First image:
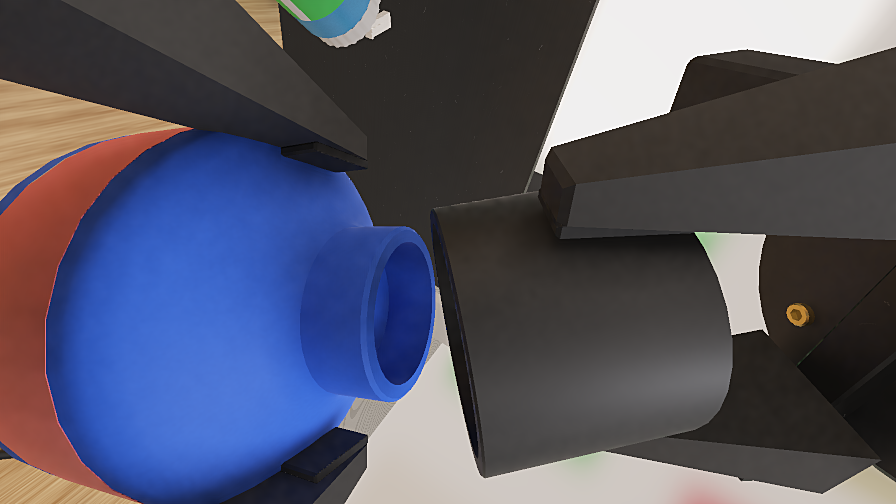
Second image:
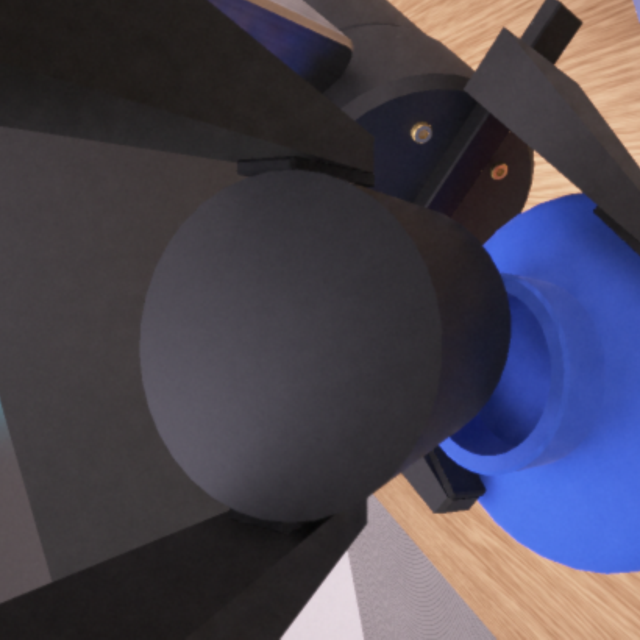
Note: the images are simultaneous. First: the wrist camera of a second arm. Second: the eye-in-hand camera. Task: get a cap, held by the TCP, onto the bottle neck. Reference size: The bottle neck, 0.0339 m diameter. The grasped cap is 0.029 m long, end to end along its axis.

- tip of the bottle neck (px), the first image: (408, 311)
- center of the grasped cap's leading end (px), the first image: (451, 333)
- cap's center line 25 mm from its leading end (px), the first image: (600, 304)
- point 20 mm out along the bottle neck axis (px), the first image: (509, 317)
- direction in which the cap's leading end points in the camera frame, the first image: [-0.98, 0.17, -0.08]
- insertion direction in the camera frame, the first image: [-0.95, -0.01, 0.30]
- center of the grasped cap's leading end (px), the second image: (395, 324)
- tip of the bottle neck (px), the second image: (483, 369)
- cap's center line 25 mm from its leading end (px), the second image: (302, 338)
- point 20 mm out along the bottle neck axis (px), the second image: (391, 370)
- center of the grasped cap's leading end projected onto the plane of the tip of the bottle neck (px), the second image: (448, 328)
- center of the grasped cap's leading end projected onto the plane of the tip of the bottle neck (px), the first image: (381, 327)

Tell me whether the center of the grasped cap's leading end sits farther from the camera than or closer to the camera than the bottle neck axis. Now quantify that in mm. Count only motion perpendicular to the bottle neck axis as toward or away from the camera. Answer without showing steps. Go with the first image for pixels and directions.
closer, 11 mm

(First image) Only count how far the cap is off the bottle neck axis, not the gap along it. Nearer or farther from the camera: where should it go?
farther

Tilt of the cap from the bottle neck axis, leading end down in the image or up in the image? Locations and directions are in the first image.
down

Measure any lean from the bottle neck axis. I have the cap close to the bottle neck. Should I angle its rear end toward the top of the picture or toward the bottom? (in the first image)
Bottom

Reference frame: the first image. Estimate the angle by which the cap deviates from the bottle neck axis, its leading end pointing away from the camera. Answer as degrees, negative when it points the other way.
-20
